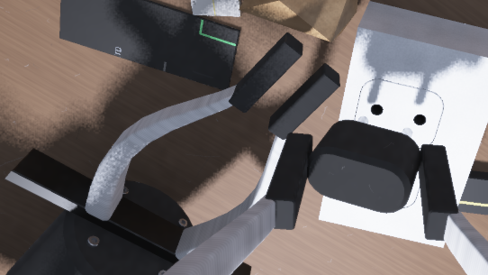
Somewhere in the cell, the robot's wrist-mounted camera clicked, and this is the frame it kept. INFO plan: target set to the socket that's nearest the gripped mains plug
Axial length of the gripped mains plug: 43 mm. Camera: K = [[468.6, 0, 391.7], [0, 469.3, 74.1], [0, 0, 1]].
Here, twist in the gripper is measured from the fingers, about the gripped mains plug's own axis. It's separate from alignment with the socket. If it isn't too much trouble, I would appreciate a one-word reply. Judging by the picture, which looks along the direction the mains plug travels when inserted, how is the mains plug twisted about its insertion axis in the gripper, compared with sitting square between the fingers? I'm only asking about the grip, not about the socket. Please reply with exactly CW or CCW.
CW
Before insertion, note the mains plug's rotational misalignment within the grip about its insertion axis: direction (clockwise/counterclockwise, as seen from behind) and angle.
Clockwise, 4°
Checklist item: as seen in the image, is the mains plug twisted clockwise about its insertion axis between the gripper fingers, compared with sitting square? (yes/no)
Yes
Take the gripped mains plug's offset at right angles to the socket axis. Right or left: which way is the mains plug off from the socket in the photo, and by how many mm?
Left, 4.7 mm
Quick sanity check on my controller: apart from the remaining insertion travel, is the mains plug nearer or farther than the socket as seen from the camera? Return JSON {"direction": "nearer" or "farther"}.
{"direction": "farther"}
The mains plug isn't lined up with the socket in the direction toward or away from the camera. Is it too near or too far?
Too far
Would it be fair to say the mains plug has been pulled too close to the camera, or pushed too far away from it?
pushed
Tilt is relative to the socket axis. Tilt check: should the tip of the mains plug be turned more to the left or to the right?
left
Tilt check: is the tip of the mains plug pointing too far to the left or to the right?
right
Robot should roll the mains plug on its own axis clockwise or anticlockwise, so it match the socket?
clockwise
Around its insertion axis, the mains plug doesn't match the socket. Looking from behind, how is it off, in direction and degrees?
Counter-clockwise by 3°
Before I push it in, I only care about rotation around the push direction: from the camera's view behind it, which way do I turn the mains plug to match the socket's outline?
Clockwise
